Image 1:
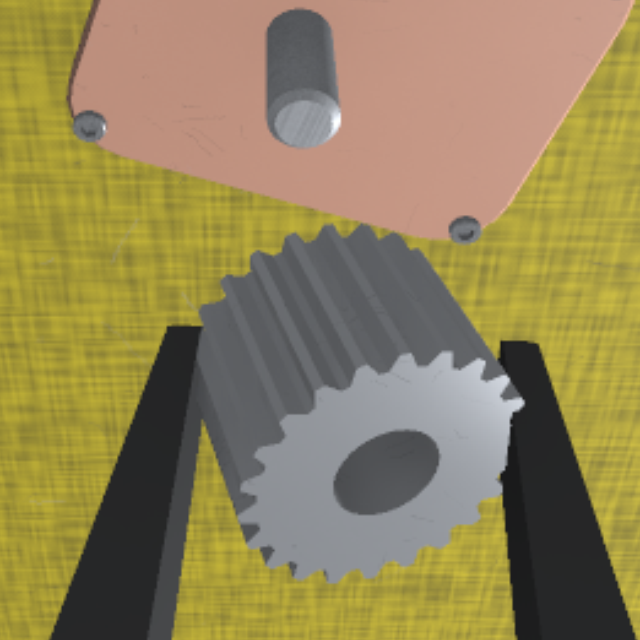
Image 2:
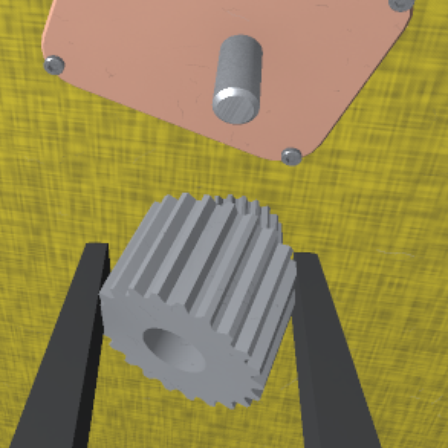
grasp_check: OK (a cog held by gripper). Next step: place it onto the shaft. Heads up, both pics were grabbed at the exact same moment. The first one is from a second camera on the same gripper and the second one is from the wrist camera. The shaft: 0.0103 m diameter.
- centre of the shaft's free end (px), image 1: [304, 124]
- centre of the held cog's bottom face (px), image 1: [316, 334]
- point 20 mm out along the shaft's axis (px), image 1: [309, 222]
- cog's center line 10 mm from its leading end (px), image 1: [349, 399]
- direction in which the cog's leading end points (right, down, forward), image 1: [-0.29, -0.45, 0.84]
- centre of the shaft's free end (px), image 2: [235, 109]
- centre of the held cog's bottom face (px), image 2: [221, 252]
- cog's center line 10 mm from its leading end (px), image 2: [198, 299]
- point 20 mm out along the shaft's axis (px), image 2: [228, 174]
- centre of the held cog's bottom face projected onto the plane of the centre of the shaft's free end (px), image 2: [235, 112]
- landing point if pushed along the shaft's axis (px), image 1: [304, 120]
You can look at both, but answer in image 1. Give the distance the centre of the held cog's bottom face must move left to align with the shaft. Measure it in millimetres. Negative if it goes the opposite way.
0.1
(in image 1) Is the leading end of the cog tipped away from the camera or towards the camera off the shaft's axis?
away
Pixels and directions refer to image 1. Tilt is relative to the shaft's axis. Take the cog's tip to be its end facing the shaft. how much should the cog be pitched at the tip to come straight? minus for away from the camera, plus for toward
+4°
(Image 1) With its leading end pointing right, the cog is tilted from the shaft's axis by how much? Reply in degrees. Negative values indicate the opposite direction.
-17
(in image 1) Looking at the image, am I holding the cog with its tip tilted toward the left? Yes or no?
Yes
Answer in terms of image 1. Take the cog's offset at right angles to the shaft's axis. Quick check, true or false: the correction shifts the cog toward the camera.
False
